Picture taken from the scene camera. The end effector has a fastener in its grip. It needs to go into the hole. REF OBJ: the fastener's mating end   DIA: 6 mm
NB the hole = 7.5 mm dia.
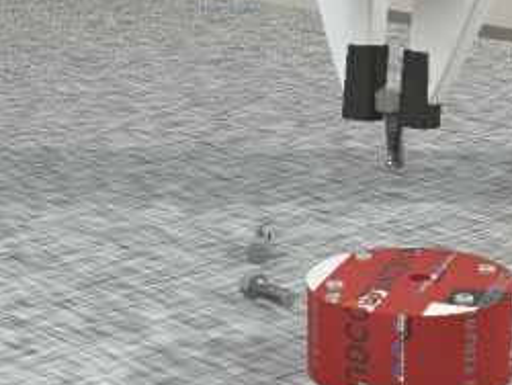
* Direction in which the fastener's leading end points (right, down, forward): [0.08, 0.96, 0.26]
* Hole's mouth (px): (419, 277)
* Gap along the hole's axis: 3.7 cm
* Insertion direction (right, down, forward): [0.02, 0.95, 0.30]
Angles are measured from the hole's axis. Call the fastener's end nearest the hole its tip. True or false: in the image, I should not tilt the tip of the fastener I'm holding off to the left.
False
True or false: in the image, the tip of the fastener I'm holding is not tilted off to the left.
True
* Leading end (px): (396, 167)
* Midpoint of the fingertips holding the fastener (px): (390, 123)
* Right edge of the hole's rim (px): (431, 277)
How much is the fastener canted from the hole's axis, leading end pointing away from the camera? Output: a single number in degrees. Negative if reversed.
-2
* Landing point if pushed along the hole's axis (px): (394, 279)
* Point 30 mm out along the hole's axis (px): (421, 187)
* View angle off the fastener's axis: 77 degrees
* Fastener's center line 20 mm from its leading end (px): (392, 104)
